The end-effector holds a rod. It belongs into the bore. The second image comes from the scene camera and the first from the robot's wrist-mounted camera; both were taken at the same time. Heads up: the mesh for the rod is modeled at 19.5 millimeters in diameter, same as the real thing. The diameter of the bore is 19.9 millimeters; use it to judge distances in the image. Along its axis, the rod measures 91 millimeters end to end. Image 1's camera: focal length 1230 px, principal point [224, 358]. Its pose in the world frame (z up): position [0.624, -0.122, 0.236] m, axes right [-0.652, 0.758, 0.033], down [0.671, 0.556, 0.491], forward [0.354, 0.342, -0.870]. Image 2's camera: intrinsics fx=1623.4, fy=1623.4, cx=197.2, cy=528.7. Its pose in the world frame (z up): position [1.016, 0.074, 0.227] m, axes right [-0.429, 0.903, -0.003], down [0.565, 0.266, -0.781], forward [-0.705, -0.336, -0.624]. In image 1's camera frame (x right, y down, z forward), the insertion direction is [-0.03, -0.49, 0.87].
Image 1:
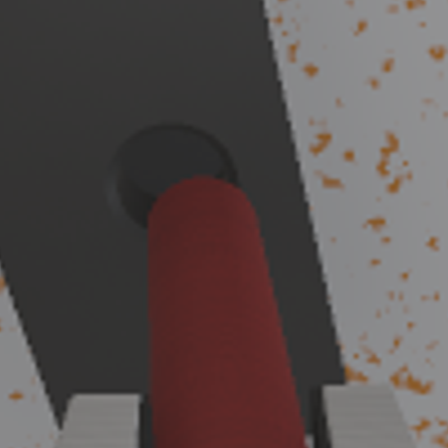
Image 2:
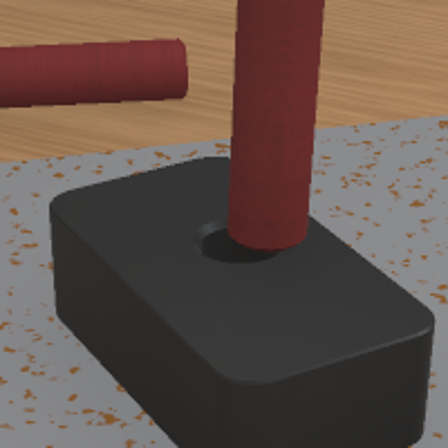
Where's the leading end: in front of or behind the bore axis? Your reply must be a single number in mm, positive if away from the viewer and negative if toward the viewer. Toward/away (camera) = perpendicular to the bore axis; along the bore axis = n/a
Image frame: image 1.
+6

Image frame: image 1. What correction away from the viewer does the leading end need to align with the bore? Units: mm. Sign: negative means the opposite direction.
-6

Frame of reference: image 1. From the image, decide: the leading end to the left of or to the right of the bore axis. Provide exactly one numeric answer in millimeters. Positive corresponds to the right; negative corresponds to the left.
+5

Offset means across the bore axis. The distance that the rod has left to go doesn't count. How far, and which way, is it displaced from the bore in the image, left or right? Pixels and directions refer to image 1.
5 mm right

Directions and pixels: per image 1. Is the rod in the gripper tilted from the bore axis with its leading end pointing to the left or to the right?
left

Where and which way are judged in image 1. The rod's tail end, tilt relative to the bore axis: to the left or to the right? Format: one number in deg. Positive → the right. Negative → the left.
+2
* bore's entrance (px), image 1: [172, 187]
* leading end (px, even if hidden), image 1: [201, 226]
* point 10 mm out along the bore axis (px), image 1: [172, 208]
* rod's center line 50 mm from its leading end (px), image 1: [219, 365]
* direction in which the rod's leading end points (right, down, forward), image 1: [-0.06, -0.49, 0.87]
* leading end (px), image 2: [266, 235]
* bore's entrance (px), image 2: [239, 240]
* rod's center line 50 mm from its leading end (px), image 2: [278, 36]
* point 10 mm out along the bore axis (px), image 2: [240, 203]
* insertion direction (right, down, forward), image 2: [0.00, 0.78, 0.62]
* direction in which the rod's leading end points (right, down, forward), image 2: [-0.03, 0.79, 0.61]
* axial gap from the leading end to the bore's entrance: 4 mm
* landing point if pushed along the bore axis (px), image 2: [266, 248]
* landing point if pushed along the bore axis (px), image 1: [201, 218]

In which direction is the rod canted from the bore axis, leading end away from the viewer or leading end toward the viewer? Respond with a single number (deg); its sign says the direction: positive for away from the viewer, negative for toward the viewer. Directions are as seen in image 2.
-1
